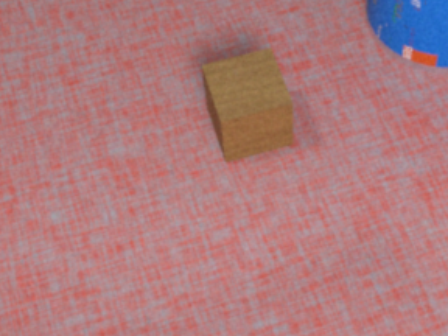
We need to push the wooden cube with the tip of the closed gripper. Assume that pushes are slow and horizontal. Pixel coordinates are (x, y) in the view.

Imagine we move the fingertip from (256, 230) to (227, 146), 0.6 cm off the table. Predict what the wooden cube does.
It slides, and turns clockwise by about 10° (seen from above).
